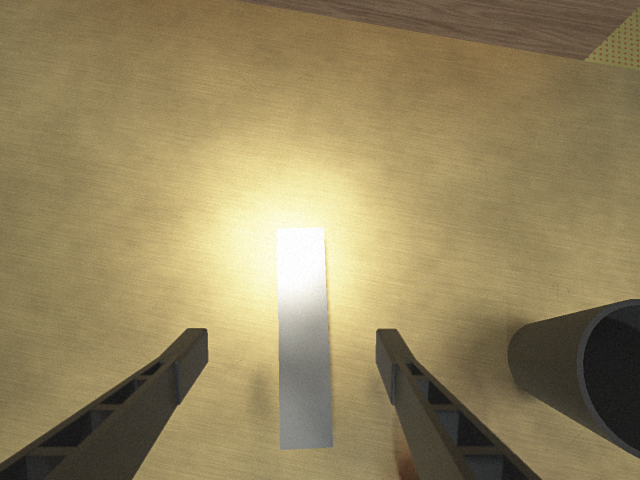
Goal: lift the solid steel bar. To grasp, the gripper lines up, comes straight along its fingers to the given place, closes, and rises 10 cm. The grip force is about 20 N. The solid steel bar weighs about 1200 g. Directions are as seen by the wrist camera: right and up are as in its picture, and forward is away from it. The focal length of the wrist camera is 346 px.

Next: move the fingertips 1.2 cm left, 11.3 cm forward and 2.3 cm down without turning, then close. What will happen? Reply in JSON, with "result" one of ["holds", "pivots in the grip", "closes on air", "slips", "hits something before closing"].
{"result": "holds"}
